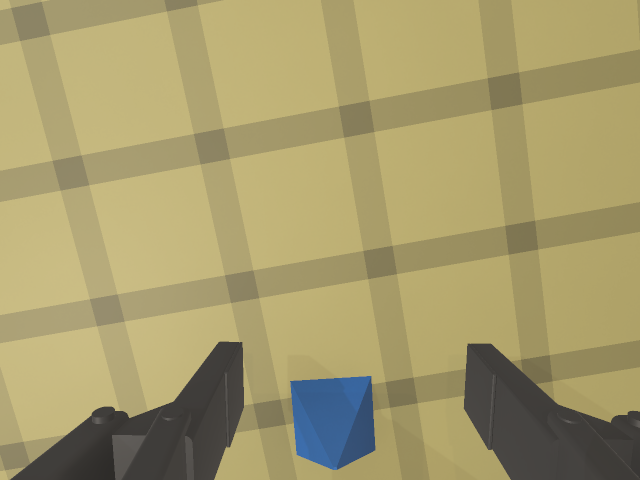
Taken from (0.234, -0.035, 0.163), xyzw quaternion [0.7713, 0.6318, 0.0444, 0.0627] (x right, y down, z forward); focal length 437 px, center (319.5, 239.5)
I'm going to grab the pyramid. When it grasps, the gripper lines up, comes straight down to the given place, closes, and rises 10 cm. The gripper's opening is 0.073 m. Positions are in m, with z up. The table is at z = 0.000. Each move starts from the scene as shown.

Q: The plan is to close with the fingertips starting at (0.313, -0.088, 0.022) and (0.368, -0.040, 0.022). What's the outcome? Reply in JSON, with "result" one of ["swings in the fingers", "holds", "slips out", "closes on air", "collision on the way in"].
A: {"result": "slips out"}

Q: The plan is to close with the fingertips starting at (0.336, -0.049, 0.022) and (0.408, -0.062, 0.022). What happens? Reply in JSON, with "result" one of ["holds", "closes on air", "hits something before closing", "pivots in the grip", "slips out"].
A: {"result": "hits something before closing"}
